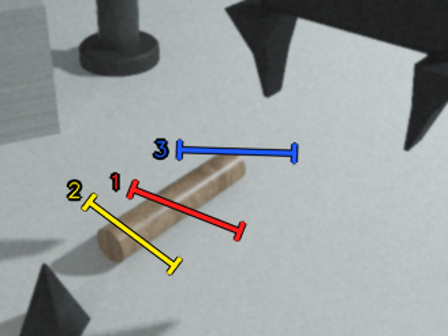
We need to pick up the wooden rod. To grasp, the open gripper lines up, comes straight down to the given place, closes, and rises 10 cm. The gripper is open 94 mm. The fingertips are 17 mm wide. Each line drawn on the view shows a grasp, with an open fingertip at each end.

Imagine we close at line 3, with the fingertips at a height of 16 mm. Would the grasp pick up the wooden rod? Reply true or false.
false
